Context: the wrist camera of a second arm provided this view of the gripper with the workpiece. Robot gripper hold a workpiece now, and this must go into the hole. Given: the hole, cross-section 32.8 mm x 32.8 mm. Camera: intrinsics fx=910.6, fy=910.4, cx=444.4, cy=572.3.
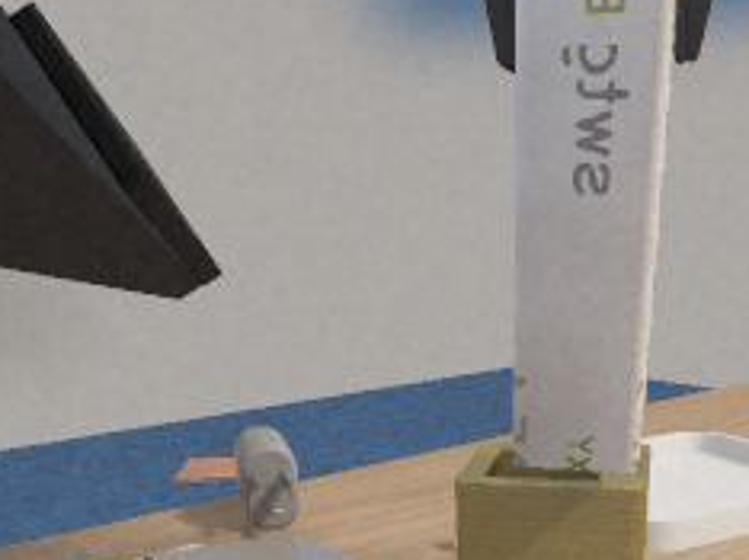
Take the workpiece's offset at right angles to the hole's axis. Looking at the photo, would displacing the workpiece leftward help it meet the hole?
Yes
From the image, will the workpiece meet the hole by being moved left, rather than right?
Yes
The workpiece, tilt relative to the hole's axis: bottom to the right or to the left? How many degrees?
1° left
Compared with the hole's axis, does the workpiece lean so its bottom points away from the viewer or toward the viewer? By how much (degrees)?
9° away
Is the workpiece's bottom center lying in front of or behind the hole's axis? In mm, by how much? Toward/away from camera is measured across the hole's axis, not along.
Can't tell exactly from this view: probably between 27 mm in front and 11 mm in front. I'd look again from closer, or from another side.
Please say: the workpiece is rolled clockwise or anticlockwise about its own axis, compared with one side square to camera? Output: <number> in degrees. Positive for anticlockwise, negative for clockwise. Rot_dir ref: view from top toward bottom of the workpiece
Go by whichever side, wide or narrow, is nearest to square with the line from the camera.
-5
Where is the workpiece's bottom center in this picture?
(579, 446)
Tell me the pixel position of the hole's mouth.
(547, 464)
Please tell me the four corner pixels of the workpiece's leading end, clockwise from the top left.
(530, 421), (642, 428), (635, 474), (511, 465)
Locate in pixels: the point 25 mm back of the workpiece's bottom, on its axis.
(583, 357)
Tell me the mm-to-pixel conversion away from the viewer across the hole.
0.9
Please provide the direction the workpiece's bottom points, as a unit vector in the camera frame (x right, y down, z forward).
[0.03, 0.86, 0.51]
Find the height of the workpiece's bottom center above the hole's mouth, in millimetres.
9
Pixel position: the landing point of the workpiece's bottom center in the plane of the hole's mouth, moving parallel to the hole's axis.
(578, 478)
